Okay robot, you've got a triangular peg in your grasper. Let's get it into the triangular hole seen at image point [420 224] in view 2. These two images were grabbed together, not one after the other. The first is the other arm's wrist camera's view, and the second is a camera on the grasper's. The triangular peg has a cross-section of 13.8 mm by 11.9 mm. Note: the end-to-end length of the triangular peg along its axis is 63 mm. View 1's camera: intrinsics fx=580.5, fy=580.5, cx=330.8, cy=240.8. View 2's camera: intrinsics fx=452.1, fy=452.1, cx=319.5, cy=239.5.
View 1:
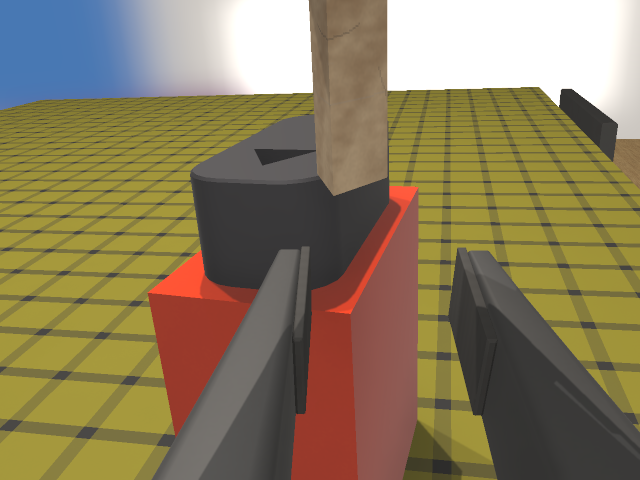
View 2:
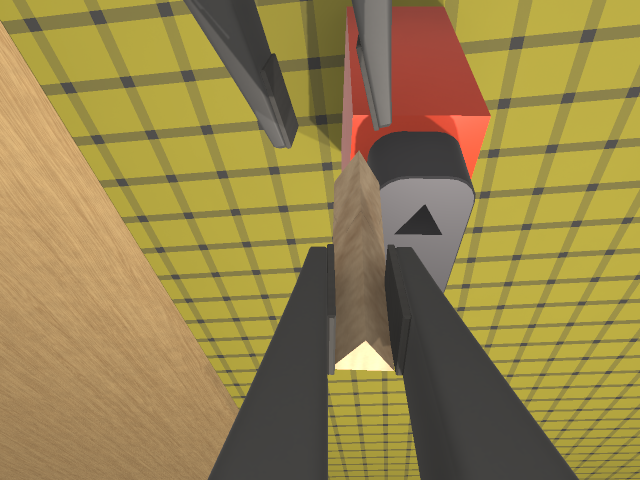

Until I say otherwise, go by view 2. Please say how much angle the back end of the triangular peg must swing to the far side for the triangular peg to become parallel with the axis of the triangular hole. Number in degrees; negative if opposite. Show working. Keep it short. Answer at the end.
If it were straight, the triangular peg would be seen about 39° from end-on
It's seen about 38° from end-on
Its back end leans 39 - 38 = 1° to the near side, so its tip points to the far side
=> 1
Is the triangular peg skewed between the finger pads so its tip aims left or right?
Right
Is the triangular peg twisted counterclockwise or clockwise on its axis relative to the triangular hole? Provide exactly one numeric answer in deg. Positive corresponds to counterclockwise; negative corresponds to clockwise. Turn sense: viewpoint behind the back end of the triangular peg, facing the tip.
0
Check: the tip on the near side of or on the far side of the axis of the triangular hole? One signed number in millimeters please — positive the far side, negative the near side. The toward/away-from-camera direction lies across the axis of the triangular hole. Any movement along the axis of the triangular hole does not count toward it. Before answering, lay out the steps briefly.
View 2: tip at (357, 172), triangular hole at (420, 224)
View 1: tip at (346, 181), triangular hole at (278, 154)
Let g be the gap along the axis, d the offset away from view 2's camera, and s the offset to the right in view 2
s ≈ -17.6 mm
In view 2 it looks -19.1 mm out along the axis: 0.73 g + 0.68 d + 0.05 s = -19.1
In view 1 it looks -5.9 mm out along the axis: 0.97 g + 0.23 d + 0.05 s = -5.9
Solving: g = 1.6 mm, d = -28.5 mm
=> -28.5
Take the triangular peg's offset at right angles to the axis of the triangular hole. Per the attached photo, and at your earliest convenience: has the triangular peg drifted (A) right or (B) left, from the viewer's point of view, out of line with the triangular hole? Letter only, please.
B
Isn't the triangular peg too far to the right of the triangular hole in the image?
No
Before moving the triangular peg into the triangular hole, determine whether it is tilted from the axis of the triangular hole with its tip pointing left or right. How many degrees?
1° right
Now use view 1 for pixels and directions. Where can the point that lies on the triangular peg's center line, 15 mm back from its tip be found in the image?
(343, 99)
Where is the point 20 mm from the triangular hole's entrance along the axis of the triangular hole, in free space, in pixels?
(271, 65)
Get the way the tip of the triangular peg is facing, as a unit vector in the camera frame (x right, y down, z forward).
[0.04, 0.91, 0.40]
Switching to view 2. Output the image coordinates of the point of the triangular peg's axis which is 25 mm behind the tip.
(359, 231)
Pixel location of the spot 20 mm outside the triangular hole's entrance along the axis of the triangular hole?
(428, 270)
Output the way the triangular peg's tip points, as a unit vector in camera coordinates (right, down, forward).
[0.04, -0.73, 0.69]
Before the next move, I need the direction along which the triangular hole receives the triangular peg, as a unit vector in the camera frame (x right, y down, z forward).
[0.02, -0.74, 0.67]
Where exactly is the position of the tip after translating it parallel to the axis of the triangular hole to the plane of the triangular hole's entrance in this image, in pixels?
(357, 169)
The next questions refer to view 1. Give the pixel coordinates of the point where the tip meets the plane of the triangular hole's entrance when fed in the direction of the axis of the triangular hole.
(346, 188)
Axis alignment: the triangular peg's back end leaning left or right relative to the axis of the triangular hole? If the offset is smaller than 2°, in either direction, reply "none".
none
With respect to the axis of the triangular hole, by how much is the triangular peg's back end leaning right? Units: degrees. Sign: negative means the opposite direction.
1
